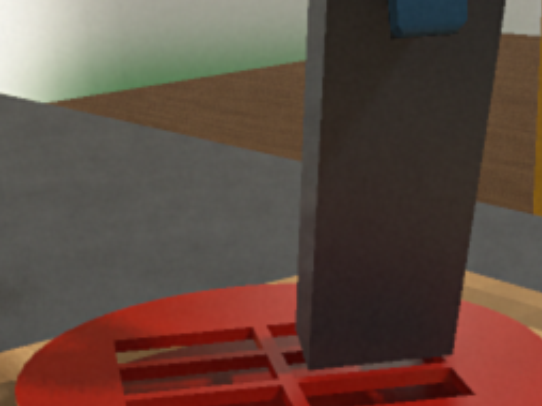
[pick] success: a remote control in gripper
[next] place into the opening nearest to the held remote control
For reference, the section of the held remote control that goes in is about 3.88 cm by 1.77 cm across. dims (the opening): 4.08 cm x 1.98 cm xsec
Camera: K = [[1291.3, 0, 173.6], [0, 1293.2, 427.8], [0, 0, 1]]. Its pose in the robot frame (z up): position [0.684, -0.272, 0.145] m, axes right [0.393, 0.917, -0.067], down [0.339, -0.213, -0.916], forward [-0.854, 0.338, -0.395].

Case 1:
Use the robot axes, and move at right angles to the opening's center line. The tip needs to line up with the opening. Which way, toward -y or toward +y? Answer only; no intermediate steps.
-y
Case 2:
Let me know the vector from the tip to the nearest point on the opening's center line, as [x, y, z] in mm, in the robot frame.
[-0.7, -2.9, 0.0]
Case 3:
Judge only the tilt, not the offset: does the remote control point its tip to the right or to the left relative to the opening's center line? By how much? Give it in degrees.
left, 4°
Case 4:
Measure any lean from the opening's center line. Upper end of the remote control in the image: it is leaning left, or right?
right
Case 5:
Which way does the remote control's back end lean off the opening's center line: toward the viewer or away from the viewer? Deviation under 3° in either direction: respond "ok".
toward
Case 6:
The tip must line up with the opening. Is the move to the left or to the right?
left
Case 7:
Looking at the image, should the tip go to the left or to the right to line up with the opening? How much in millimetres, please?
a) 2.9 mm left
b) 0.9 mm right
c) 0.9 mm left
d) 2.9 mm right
a
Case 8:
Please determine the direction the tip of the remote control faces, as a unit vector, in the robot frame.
[-0.33, 0.11, -0.94]
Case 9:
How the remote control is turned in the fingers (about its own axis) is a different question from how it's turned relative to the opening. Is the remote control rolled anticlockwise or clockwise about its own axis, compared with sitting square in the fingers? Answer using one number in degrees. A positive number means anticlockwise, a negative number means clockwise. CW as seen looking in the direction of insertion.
0
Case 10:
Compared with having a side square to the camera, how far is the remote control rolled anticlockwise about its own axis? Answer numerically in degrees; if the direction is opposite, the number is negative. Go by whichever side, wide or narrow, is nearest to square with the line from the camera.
17
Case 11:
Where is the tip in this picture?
(372, 342)
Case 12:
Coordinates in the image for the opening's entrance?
(362, 357)
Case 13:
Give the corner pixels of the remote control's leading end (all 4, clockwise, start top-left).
(295, 329), (434, 314), (452, 356), (308, 371)
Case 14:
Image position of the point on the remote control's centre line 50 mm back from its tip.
(387, 183)
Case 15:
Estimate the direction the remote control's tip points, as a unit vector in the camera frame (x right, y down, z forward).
[0.03, 0.72, 0.69]
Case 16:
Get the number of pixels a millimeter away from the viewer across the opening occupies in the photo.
1.3
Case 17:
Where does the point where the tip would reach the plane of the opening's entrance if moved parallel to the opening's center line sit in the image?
(372, 355)
